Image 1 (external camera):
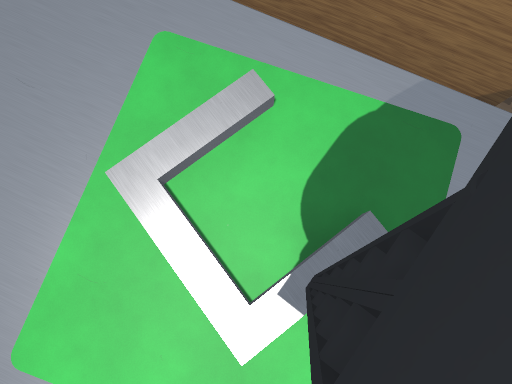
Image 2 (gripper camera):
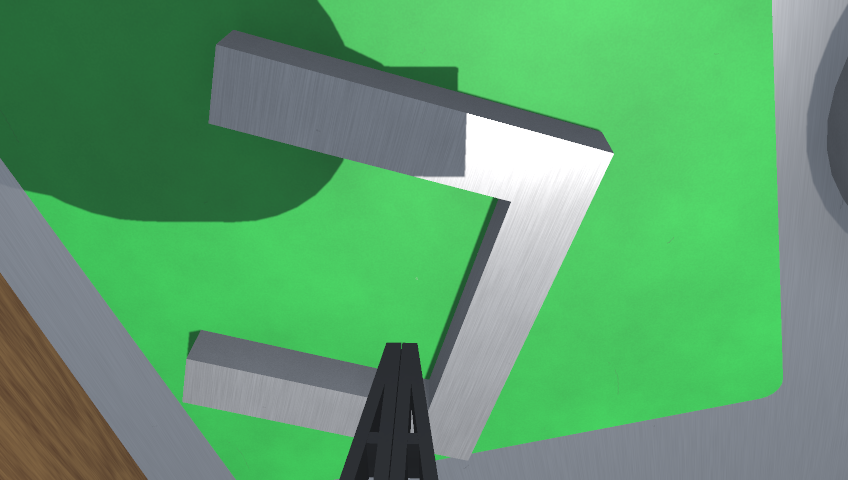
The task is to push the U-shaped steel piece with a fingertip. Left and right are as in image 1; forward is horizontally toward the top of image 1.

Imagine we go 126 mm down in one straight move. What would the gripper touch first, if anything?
The U-shaped steel piece
